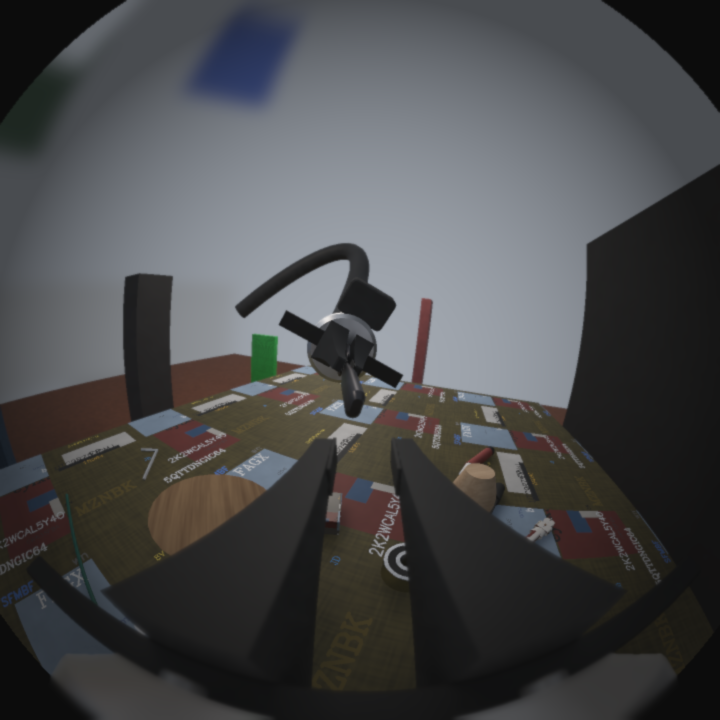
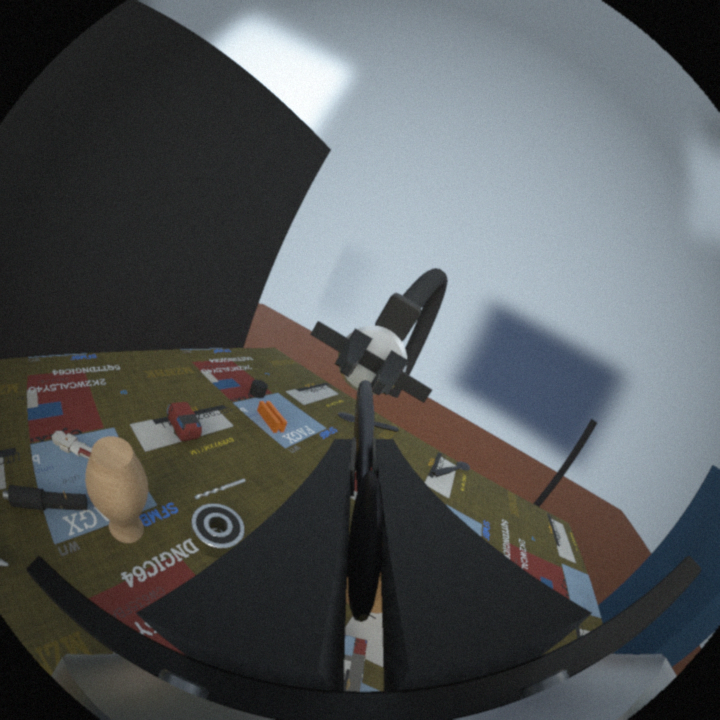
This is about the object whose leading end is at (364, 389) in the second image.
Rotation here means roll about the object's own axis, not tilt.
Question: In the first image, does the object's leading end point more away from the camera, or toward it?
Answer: toward
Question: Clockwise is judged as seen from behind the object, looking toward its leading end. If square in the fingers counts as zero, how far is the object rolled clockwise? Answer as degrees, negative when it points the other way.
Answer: +11
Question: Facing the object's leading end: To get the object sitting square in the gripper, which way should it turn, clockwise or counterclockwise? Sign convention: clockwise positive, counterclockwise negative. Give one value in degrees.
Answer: +11
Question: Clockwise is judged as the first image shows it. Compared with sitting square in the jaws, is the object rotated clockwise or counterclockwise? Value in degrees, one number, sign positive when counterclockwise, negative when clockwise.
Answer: +11
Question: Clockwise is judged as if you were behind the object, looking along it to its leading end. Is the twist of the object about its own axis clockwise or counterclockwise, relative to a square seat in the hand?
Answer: clockwise
